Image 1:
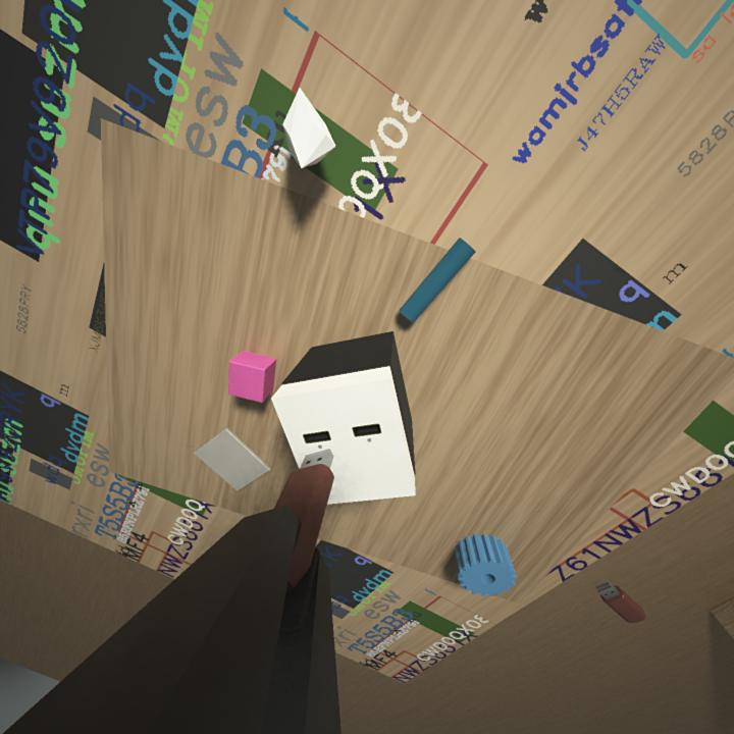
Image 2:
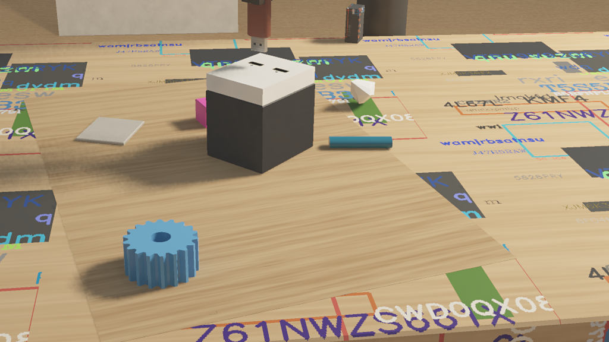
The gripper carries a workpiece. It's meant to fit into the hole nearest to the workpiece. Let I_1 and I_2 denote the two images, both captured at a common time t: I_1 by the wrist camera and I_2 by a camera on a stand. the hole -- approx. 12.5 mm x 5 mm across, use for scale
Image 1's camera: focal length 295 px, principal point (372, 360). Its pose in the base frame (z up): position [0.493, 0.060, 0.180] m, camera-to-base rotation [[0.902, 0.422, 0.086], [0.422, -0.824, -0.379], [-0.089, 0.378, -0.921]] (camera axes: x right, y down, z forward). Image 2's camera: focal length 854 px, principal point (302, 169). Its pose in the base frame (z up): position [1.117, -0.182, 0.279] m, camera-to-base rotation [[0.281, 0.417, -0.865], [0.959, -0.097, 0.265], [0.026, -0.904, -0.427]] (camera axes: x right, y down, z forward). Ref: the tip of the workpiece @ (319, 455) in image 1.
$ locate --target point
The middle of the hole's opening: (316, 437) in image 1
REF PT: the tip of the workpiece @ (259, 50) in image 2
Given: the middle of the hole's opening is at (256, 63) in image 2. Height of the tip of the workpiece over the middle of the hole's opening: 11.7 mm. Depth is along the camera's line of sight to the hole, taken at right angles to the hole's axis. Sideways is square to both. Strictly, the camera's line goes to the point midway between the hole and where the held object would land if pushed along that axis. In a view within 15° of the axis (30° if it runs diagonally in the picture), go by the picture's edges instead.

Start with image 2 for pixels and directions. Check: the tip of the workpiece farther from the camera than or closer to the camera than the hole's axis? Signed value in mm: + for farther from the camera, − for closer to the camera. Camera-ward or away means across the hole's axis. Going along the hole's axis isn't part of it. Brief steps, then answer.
Image 2: tip at (259, 50), hole at (256, 63)
Image 1: tip at (319, 455), hole at (316, 437)
Let g be the gap along the axis, d the offset away from image 2's camera, and s the offset to the right in image 2
s ≈ 2.3 mm
In image 2 it looks 10.0 mm out along the axis: 0.95 g + 0.31 d = 10.0
In image 1 it looks 4.2 mm across the axis (right is positive): -0.96 d + 0.28 s = 4.2
Solving: g = 11.7 mm, d = -3.7 mm
Answer: -3.7

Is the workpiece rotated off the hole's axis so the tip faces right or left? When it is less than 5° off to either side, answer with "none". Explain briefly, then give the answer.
Tip at (259, 50)
30 mm back along its center line: (259, 12)
If it were straight, that would be at (259, 12)
The difference has a component of 0.0 px left
At about 1.33 px/mm, that's 0.0 / 1.33 = 0.0 mm
Its tail end leans asin(0.0 / 30) = 0° that way
Answer: none

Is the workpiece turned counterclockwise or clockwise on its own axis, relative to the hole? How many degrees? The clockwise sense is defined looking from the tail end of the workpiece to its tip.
9° counterclockwise

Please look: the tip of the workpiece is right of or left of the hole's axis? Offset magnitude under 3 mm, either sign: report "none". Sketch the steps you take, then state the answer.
Tip at (259, 50), hole at (256, 63)
Gap along the axis ≈ 11.7 mm
Pushed straight in, it lands at (259, 65)
Its miss has a component of 3.0 px right
Scale that way ≈ 1.29 px/mm
Offset = 3.0 / 1.29 = 2.3 mm
Answer: none

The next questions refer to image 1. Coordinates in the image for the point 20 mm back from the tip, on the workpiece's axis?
(306, 492)

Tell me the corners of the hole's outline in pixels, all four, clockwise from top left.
(302, 434), (328, 431), (331, 439), (306, 443)

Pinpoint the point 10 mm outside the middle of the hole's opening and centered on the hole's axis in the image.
(311, 451)

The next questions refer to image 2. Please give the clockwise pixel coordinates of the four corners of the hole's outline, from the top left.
(247, 62), (251, 61), (264, 64), (260, 66)

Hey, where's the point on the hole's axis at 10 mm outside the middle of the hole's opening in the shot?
(256, 51)

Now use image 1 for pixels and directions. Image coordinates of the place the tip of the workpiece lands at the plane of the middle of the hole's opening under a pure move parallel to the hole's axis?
(326, 438)

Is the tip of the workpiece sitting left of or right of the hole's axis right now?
Right

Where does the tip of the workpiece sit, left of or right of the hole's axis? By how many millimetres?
4.2 mm right
